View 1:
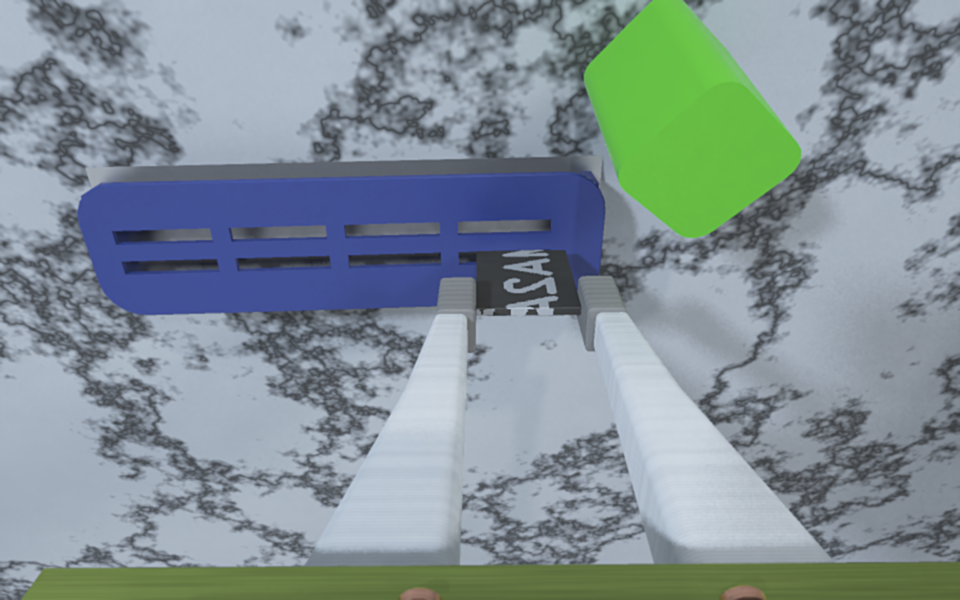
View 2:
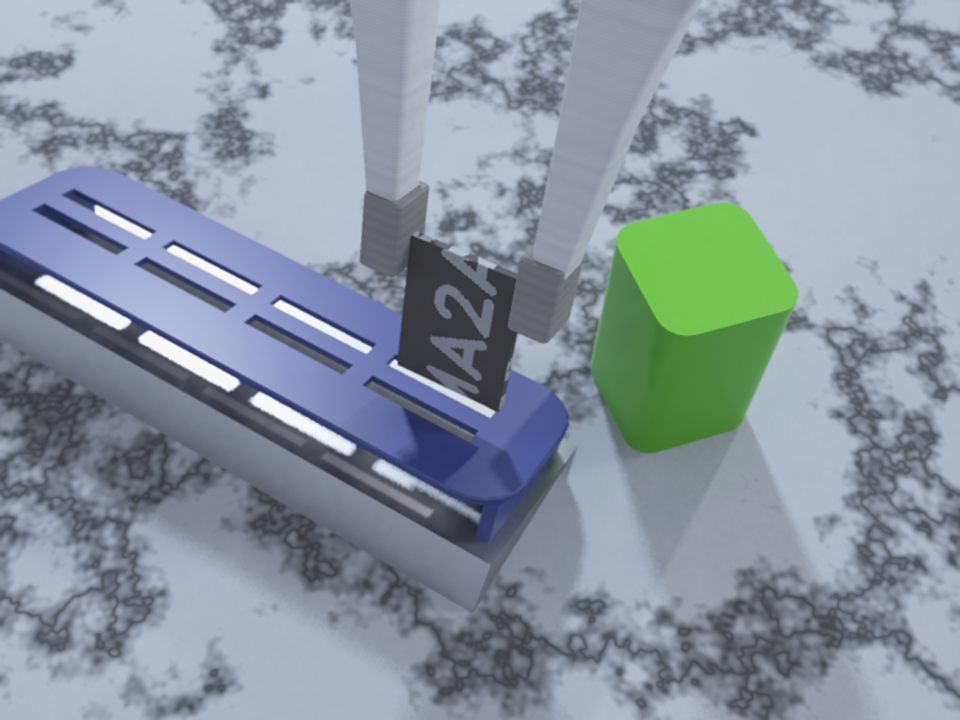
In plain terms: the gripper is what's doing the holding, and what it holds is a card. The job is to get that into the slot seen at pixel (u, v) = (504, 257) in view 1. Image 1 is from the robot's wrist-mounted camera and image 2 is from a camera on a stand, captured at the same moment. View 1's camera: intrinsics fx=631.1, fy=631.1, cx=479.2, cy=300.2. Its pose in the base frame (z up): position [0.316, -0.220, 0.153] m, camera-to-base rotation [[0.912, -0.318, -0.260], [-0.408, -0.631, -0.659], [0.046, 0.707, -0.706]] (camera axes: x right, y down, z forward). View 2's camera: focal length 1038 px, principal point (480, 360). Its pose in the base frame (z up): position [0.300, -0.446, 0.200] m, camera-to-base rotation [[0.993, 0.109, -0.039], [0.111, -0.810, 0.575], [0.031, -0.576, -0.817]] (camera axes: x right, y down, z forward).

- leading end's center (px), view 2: (449, 386)
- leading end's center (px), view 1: (520, 253)
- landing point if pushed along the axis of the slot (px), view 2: (444, 406)
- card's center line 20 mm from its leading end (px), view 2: (460, 308)

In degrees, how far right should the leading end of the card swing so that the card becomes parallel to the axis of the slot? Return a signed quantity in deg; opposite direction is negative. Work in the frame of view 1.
-2.7

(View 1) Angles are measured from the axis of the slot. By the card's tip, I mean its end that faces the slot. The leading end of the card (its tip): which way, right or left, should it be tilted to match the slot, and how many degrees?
Left, 2.7°
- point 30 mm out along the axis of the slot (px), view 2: (441, 292)
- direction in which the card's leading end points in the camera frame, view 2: [-0.13, 0.77, 0.63]
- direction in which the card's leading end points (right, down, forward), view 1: [0.00, -0.48, 0.88]
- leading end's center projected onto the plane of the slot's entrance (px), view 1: (518, 245)
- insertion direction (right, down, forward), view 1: [-0.04, -0.48, 0.88]
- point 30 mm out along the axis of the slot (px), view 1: (514, 309)

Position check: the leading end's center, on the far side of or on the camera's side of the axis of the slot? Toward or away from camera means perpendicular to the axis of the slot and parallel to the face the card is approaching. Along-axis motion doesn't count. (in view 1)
camera's side

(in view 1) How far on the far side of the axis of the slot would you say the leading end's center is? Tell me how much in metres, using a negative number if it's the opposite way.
-0.0027
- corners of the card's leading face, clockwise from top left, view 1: (476, 250), (565, 249), (565, 256), (476, 257)
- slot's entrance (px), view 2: (419, 407)

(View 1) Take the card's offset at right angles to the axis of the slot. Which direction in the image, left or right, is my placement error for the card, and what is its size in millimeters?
Right, 4.6 mm

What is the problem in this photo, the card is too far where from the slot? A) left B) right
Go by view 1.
B
